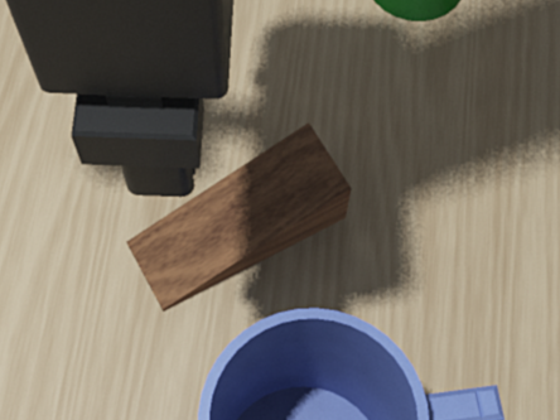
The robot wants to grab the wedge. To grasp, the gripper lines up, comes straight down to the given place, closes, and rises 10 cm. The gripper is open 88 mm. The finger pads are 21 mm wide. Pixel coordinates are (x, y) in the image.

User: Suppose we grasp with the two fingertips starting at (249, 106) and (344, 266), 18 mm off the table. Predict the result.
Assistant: It's held firmly, and lifts cleanly.
